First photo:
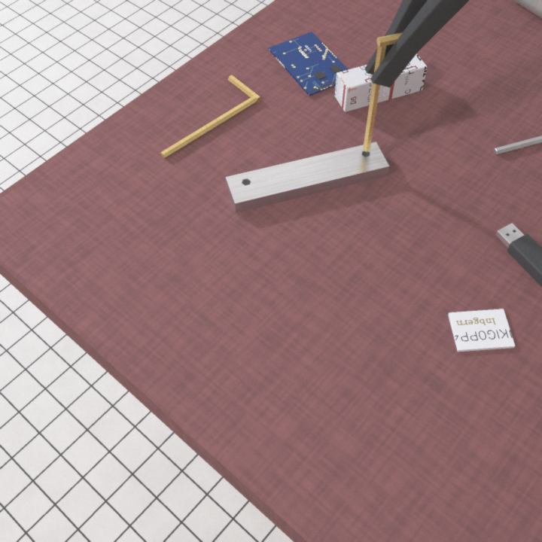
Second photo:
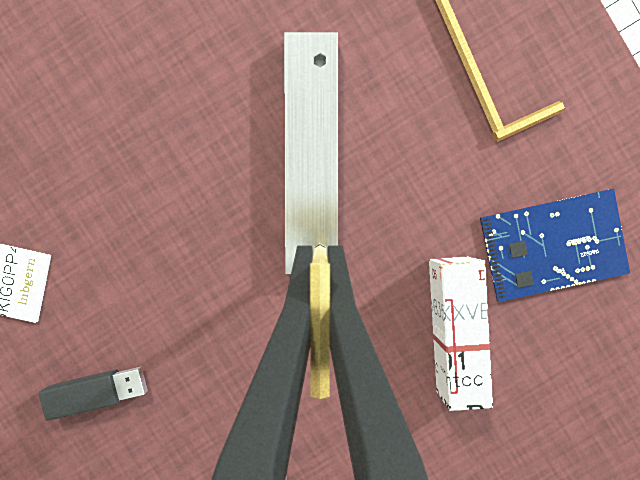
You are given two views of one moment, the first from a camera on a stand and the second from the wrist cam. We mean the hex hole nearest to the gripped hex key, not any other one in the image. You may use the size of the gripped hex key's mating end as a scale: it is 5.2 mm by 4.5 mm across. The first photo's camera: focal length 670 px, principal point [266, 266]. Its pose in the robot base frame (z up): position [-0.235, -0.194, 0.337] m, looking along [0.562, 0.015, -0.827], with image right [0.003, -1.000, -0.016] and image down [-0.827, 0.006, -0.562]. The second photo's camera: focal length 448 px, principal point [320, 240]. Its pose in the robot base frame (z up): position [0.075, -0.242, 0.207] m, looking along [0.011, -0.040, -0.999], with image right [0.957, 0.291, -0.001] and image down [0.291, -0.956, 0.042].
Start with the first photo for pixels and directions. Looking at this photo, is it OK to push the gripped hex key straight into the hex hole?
Yes. It's lined up and straight, so push it straight in.
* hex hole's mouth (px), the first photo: [365, 153]
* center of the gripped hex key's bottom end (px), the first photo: [366, 149]
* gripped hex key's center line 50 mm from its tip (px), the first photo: [375, 90]
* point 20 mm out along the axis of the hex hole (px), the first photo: [369, 131]
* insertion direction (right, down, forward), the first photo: [0.02, 0.56, 0.83]
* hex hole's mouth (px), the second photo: [319, 250]
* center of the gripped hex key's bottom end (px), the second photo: [319, 251]
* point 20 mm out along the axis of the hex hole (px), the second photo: [319, 253]
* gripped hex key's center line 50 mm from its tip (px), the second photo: [319, 261]
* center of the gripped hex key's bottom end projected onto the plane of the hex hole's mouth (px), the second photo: [320, 250]
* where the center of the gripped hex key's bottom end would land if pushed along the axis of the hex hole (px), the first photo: [365, 153]
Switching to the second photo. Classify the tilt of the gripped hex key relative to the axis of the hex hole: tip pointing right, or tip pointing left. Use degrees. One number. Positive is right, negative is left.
0
